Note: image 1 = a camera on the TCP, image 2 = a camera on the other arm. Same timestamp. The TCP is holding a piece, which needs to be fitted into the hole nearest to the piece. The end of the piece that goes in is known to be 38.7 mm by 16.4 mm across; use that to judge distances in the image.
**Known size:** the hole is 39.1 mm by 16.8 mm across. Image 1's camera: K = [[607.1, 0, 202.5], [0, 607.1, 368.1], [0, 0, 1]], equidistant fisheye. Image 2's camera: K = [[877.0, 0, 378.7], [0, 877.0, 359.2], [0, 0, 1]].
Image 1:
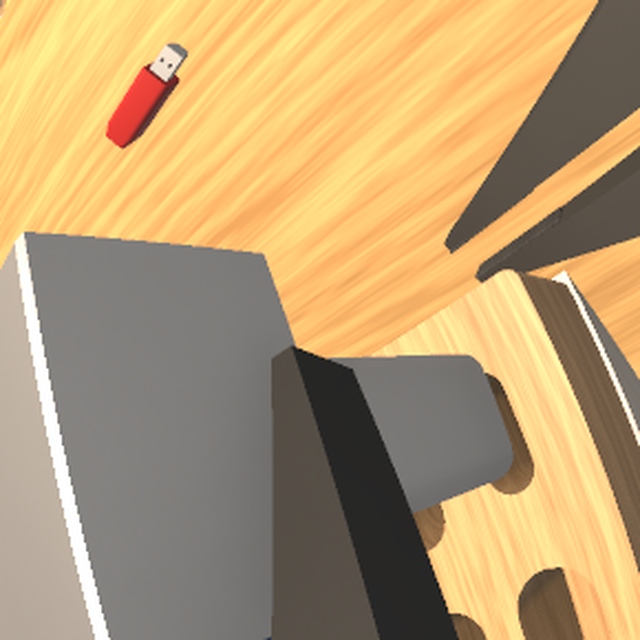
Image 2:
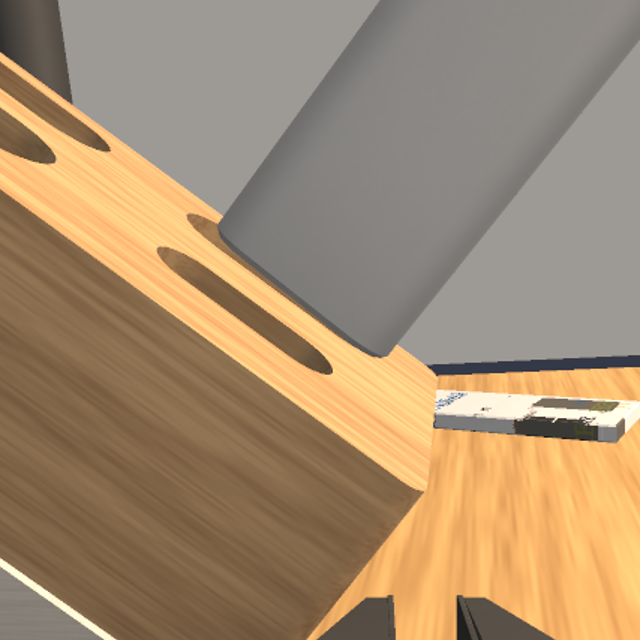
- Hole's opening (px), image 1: (495, 433)
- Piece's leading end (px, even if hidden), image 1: (477, 416)
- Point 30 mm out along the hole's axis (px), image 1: (449, 448)
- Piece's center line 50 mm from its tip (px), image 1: (375, 437)
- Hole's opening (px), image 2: (246, 310)
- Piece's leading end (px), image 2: (299, 295)
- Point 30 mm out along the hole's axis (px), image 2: (341, 175)
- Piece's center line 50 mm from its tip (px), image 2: (474, 66)
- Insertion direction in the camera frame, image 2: [-0.59, 0.78, 0.21]
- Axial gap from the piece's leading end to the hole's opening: 8.3 mm
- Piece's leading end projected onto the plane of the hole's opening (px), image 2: (274, 330)
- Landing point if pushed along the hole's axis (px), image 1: (488, 413)
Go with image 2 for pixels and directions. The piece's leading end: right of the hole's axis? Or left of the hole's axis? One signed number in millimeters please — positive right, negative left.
6.3
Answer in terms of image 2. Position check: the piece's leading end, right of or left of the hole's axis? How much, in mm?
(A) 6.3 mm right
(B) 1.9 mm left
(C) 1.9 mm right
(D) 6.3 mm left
A
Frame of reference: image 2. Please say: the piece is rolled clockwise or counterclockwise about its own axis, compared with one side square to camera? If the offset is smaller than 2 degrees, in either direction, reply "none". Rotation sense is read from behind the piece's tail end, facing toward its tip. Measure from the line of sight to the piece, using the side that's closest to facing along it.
Clockwise
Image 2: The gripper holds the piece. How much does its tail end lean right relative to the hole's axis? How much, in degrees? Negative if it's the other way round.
2
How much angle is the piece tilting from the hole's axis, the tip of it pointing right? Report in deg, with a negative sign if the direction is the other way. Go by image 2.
-2
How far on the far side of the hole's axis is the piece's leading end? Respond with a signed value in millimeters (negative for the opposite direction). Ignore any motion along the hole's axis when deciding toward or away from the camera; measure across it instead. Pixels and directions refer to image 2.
-0.9
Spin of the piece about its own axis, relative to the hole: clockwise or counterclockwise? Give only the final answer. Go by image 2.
Clockwise
